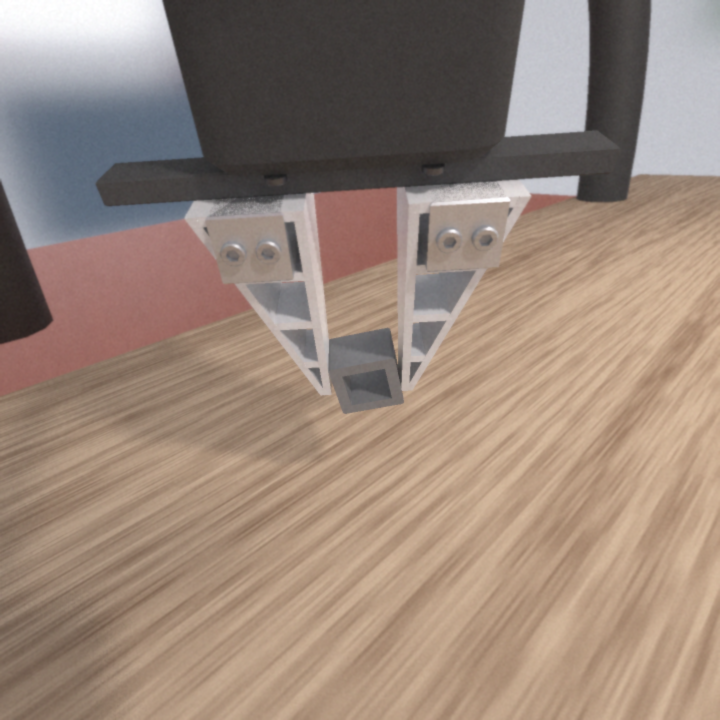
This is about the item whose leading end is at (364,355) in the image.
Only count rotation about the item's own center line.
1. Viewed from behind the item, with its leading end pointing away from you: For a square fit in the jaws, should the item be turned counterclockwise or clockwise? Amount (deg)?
Clockwise, 9°
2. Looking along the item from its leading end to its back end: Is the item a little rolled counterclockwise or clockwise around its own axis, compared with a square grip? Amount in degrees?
Clockwise, 9°
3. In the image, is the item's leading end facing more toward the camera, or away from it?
Away
